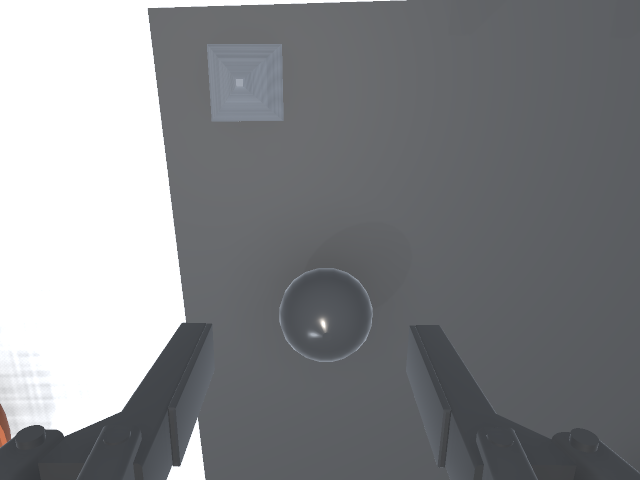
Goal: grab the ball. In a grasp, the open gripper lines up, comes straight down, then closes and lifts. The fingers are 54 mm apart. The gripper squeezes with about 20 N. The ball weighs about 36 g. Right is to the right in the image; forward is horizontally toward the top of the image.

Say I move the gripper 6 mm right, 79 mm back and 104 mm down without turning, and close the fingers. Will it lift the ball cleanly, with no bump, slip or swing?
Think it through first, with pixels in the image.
Open fingertips: (273, 379) and (375, 380)
Their height above the table: 30 mm
Way in: clear.
Between the pads: nothing. They close 5 mm to the side of it.
Answer: No.

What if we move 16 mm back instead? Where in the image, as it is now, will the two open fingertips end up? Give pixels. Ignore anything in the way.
(217, 396) and (404, 397)

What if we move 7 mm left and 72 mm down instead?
(230, 259) and (358, 261)

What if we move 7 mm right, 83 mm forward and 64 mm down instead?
(254, 46) and (407, 49)

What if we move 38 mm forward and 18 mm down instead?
(217, 200) and (402, 202)
